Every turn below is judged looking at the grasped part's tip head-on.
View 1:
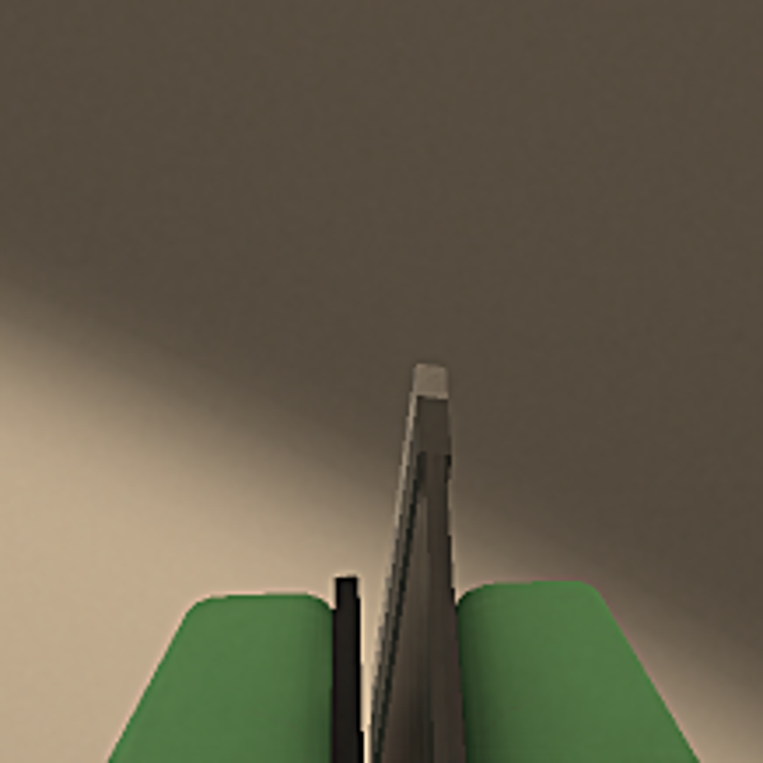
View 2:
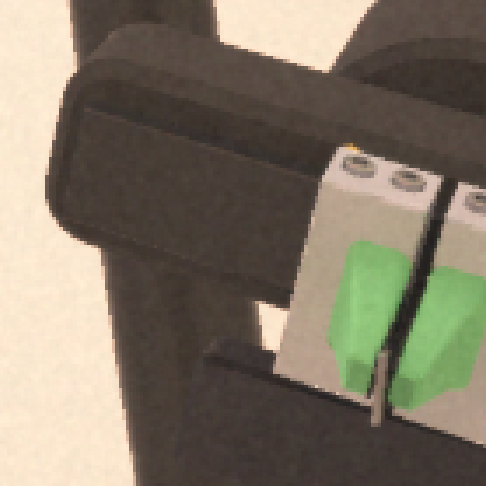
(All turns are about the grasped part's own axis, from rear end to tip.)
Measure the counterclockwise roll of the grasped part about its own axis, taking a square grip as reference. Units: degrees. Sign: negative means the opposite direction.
10

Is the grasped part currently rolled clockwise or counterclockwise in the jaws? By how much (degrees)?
counterclockwise, 10 degrees
